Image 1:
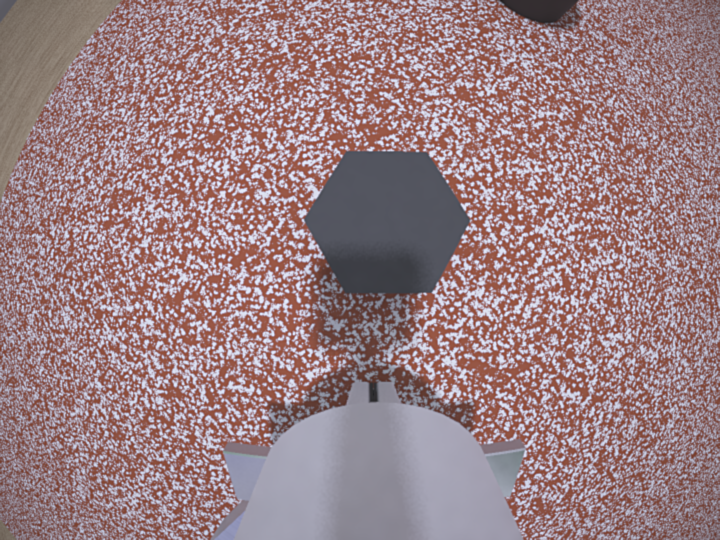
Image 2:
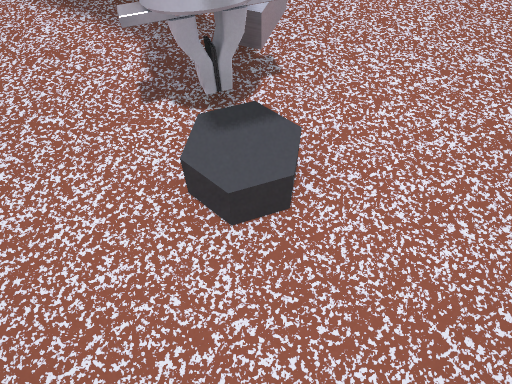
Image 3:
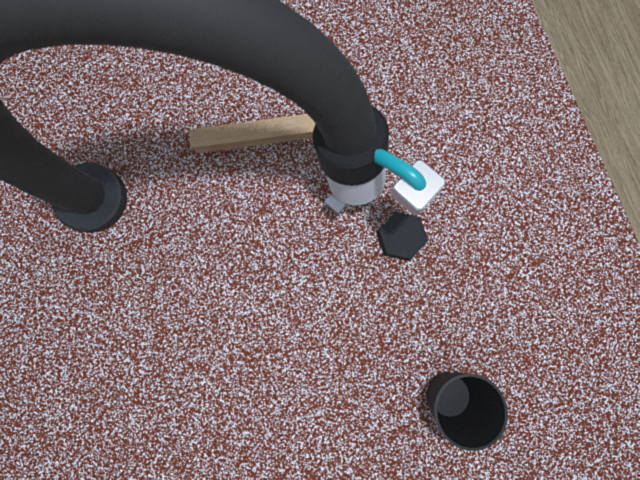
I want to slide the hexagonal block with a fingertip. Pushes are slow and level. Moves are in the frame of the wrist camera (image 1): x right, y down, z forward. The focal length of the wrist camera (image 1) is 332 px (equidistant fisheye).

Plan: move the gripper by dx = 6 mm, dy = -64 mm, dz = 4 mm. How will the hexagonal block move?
It slides along with almost no turn.

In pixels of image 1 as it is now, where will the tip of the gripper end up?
[386, 257]

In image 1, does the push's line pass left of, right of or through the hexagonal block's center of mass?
Through it

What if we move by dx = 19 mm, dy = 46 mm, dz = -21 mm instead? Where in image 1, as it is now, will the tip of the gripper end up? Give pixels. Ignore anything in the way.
[416, 509]

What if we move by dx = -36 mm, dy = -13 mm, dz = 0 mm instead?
[289, 372]
